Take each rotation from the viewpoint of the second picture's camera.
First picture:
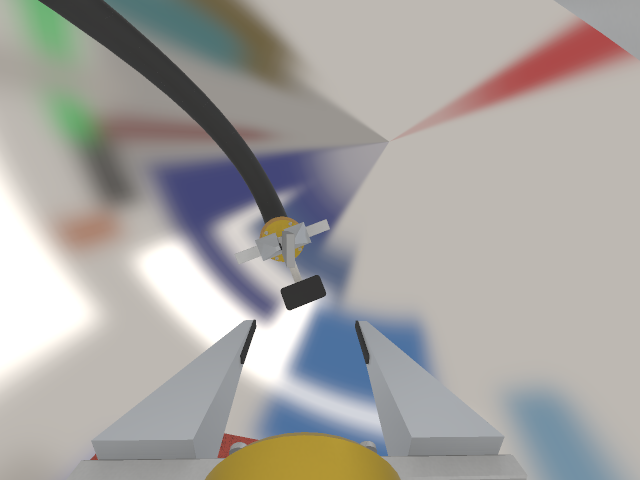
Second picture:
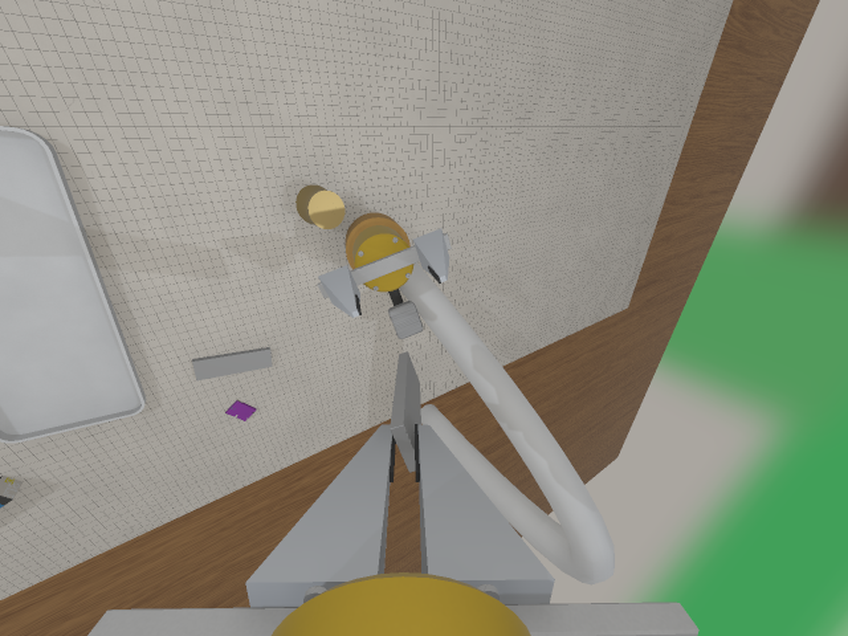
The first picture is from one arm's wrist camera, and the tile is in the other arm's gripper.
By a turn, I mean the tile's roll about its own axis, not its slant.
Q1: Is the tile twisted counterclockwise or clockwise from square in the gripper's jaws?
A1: Counterclockwise
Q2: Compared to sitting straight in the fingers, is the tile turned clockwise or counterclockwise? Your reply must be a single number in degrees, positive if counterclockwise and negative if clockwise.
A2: 21
